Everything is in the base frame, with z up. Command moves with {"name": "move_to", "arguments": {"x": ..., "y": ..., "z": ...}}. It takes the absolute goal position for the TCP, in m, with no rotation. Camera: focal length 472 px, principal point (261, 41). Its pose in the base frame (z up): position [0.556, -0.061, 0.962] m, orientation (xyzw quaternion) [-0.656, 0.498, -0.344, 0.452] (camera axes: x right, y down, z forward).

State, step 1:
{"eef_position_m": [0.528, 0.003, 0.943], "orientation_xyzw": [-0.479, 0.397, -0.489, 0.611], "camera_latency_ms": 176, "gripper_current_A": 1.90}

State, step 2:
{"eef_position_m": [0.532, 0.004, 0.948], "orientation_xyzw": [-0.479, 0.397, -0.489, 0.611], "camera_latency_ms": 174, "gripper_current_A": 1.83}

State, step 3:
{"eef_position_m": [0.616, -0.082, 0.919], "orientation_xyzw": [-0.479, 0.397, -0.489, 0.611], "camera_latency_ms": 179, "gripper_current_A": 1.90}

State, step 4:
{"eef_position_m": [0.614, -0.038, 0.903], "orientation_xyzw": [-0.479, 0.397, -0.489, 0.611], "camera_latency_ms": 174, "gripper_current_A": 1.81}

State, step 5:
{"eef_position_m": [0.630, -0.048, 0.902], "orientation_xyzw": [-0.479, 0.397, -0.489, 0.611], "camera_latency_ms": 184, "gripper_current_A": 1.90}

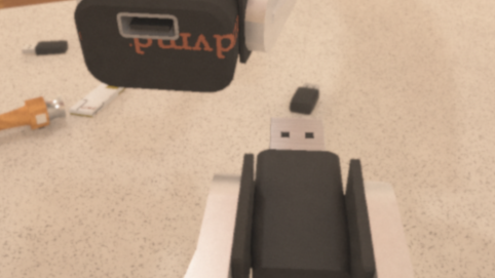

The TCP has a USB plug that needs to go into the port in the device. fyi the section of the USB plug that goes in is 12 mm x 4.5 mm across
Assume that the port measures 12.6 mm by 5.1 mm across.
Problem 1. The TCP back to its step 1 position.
{"name": "move_to", "arguments": {"x": 0.528, "y": 0.003, "z": 0.943}}
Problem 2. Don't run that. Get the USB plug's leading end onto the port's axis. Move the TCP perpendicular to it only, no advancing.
{"name": "move_to", "arguments": {"x": 0.620, "y": -0.014, "z": 0.921}}
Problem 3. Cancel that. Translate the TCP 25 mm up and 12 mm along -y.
{"name": "move_to", "arguments": {"x": 0.630, "y": -0.060, "z": 0.927}}
